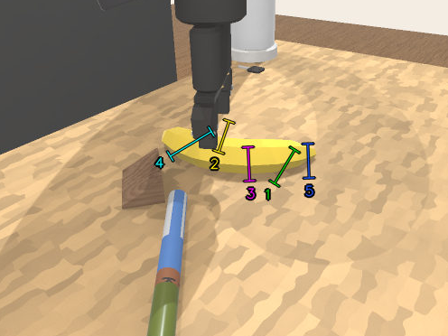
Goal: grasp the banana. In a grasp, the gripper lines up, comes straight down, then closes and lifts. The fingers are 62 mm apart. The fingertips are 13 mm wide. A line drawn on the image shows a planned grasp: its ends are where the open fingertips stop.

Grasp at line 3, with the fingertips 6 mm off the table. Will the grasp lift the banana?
Yes
